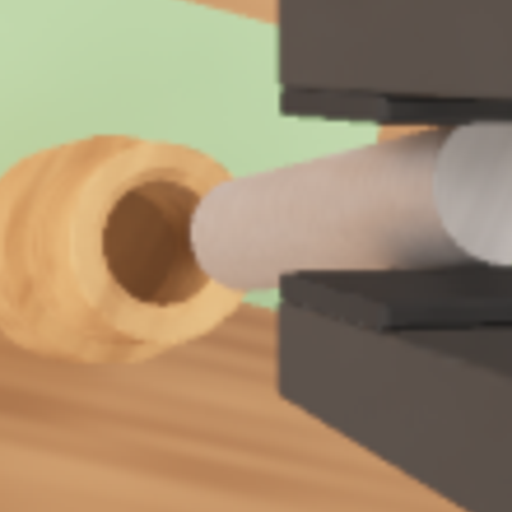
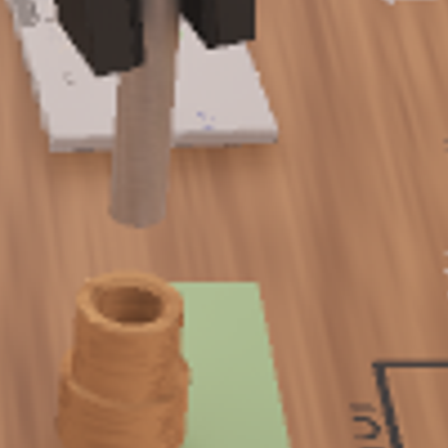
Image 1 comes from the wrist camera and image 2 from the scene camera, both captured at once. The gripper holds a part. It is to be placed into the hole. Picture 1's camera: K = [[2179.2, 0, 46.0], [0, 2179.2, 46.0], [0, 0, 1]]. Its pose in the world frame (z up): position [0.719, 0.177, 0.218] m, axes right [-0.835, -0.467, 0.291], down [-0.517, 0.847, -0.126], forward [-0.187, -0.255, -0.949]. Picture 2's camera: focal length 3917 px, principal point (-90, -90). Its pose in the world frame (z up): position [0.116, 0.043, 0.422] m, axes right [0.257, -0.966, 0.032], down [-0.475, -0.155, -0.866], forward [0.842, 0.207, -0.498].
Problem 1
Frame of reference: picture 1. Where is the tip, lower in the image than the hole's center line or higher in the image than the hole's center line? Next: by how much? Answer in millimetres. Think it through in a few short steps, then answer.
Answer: Tip at (245, 235), hole at (166, 242)
Gap along the axis ≈ 18.6 mm
Pushed straight in, it lands at (169, 243)
Its miss has a component of 1.8 px toward the bottom of the picture
Scale that way ≈ 10.84 px/mm
Offset = 1.8 / 10.84 = 0.2 mm
=> lower, 0.2 mm
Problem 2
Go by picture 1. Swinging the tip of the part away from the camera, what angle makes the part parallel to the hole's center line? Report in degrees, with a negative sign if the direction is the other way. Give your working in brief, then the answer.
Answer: If it were straight, the part would be seen about 22° from end-on
It's seen about 20° from end-on
Its tail end leans 22 - 20 = 2° nearer to the camera, so its tip points further from the camera
=> -2
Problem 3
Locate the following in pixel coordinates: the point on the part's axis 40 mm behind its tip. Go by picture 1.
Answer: (447, 198)
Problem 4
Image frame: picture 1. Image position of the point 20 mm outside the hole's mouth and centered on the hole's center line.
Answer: (247, 232)
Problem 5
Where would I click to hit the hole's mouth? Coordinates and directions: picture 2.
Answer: (130, 300)
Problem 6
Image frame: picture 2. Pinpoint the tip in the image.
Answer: (136, 212)
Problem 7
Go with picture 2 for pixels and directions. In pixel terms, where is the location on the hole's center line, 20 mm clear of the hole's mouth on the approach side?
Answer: (137, 204)
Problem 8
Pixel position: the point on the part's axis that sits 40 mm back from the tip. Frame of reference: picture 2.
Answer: (152, 6)
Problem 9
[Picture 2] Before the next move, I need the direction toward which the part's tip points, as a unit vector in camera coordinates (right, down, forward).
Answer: [-0.04, 0.89, 0.46]
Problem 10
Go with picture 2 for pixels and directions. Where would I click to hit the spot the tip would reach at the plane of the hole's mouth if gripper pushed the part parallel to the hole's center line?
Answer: (130, 302)
